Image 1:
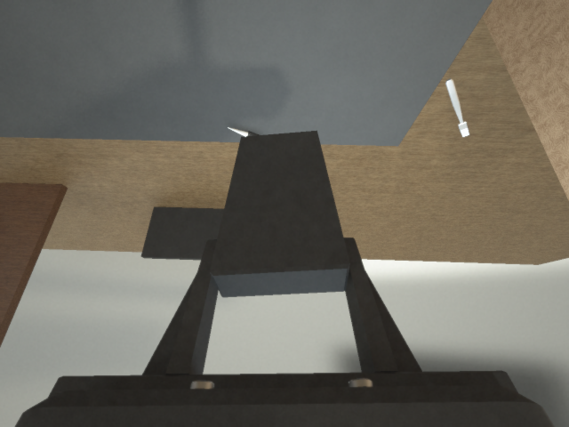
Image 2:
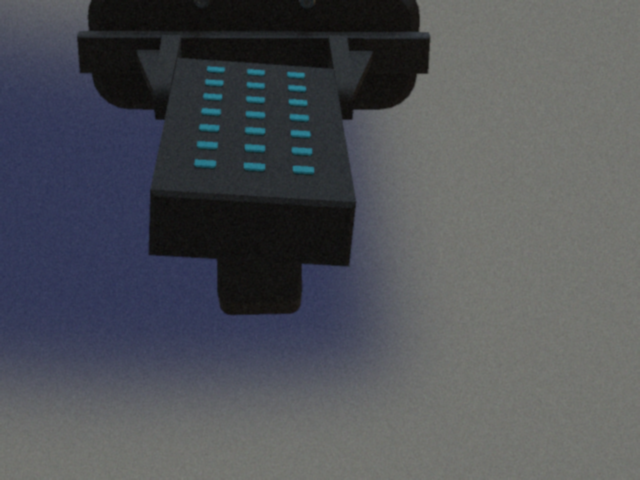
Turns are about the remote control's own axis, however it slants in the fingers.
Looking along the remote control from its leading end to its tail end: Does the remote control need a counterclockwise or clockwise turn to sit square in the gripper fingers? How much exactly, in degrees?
Counterclockwise, 4°
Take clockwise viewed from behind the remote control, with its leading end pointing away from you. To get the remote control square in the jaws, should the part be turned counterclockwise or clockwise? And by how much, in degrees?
Clockwise, 4°
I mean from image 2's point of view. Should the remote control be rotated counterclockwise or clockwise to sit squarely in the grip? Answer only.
Counterclockwise
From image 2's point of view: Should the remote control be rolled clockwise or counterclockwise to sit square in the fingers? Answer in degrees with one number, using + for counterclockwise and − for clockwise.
4
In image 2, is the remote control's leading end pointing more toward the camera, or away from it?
Toward
